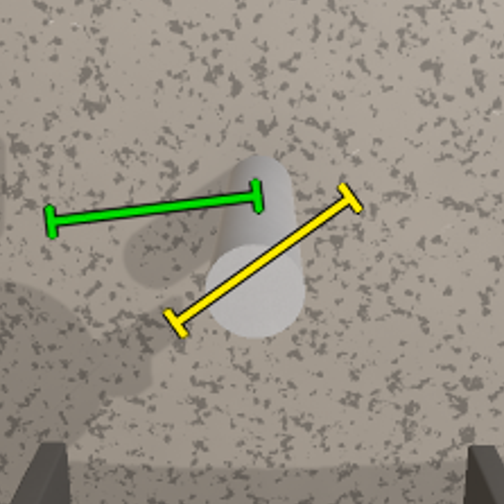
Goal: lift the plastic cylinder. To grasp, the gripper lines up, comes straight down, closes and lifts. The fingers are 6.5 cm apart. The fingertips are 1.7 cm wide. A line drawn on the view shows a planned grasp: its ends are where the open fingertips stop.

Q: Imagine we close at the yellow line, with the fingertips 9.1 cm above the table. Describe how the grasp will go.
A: It's held firmly, and lifts cleanly.
